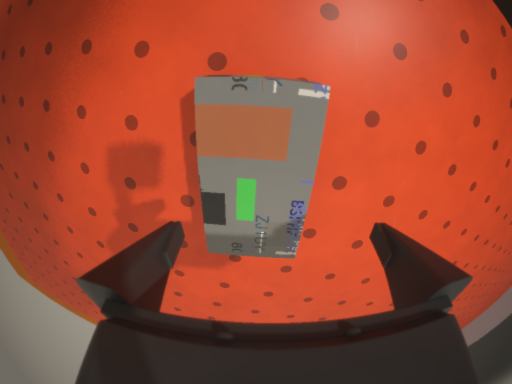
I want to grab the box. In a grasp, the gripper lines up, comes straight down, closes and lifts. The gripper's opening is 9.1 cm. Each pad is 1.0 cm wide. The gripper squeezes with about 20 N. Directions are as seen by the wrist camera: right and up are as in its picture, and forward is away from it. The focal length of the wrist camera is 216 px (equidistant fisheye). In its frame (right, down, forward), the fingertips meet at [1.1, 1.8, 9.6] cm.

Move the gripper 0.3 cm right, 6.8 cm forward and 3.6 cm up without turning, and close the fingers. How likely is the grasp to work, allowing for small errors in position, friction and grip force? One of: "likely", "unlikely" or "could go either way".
unlikely
